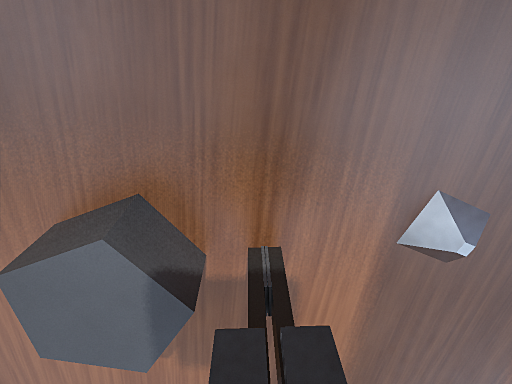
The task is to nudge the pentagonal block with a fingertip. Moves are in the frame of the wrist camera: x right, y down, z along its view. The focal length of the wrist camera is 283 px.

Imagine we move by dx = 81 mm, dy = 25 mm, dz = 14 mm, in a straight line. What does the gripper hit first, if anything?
Nothing

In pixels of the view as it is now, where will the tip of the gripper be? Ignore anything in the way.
[401, 295]
